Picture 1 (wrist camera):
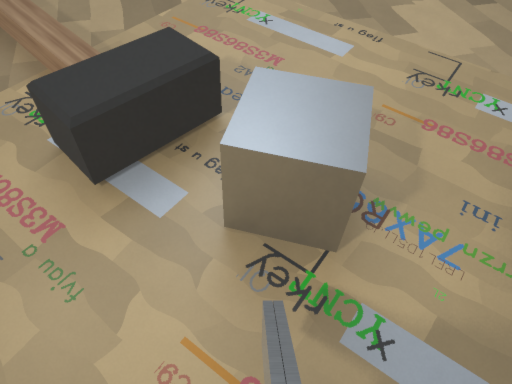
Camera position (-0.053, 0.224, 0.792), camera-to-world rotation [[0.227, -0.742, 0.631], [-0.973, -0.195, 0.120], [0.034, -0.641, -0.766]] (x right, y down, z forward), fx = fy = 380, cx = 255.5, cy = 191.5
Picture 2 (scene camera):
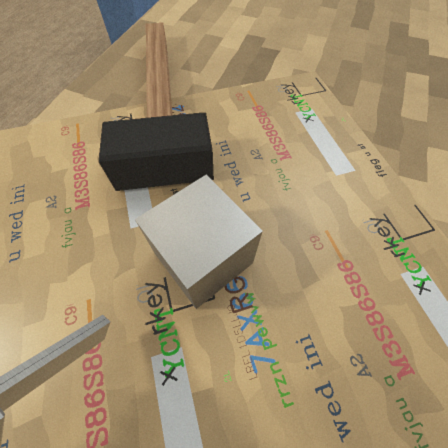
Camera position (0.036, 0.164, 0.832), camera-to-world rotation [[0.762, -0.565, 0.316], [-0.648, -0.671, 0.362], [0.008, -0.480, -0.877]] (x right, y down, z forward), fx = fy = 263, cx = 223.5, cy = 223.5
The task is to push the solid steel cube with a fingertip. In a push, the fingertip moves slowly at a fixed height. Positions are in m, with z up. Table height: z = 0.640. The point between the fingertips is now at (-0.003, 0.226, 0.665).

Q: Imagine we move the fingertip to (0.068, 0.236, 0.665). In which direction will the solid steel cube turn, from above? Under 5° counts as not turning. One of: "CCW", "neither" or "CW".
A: CW
